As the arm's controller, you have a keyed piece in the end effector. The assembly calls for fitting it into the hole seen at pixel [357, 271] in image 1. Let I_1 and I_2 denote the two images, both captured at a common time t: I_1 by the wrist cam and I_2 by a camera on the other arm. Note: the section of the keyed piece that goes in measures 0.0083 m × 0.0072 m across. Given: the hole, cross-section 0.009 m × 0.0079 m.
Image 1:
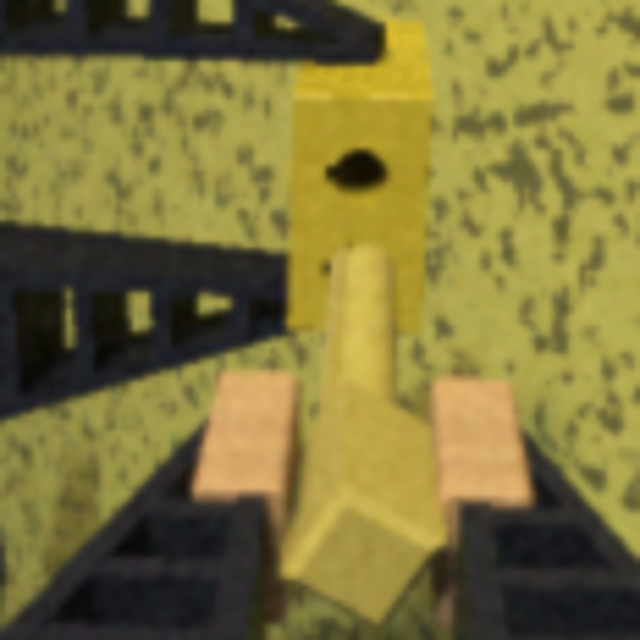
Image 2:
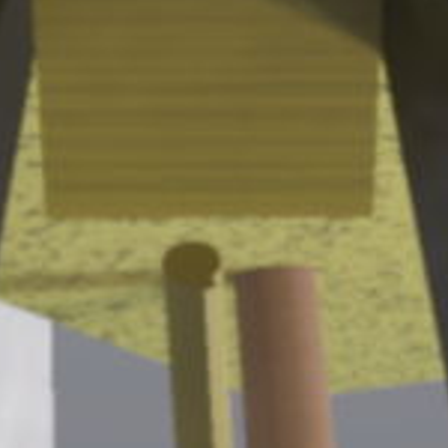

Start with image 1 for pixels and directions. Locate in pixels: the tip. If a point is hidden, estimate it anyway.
(366, 270)
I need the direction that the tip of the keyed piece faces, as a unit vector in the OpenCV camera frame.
[-0.09, -0.37, 0.92]
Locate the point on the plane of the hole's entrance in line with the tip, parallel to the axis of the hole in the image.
(368, 231)
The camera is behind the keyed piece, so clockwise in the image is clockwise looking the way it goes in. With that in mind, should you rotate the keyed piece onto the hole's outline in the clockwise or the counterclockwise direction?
Rotate it in the counterclockwise direction.
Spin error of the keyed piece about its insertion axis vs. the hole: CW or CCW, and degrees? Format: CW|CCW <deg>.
CW 30
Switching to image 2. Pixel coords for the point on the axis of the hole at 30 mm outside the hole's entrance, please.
(142, 358)
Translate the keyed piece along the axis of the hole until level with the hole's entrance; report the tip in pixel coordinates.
(190, 148)
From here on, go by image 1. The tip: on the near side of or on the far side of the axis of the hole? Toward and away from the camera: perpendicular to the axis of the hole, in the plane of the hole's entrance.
Near side
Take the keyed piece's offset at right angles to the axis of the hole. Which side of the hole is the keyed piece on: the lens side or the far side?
the lens side
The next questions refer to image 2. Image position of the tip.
(191, 262)
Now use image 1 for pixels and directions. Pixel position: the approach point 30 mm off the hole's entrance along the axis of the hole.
(353, 350)
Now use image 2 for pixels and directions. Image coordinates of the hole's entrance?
(136, 157)
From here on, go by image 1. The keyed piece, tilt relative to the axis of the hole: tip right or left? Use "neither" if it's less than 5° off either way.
neither
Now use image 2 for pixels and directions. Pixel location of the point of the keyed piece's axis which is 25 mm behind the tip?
(201, 419)
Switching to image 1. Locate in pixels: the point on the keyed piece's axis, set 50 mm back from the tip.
(364, 415)
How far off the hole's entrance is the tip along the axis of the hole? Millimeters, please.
17 mm
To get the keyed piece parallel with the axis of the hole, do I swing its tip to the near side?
Yes
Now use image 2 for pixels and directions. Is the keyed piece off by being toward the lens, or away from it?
Away from the lens, 1 mm.
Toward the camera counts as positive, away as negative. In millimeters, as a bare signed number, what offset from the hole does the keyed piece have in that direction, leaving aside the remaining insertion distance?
-1
